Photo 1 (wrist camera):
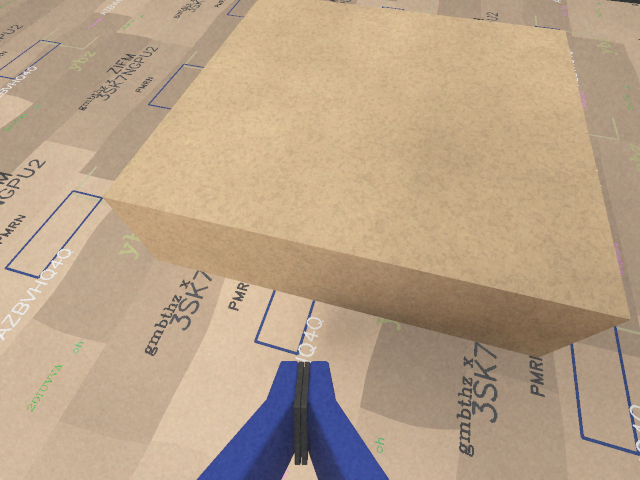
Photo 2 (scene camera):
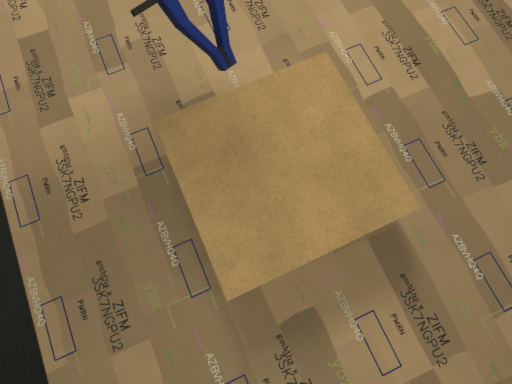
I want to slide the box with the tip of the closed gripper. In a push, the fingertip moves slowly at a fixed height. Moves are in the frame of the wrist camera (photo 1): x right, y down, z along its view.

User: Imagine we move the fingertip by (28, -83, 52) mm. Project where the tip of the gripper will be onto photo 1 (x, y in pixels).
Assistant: (360, 190)

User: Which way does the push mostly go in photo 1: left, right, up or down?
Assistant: up

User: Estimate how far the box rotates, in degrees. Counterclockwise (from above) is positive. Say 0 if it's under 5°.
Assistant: 0

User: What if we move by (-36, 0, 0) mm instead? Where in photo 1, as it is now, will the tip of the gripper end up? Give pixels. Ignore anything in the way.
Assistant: (210, 386)
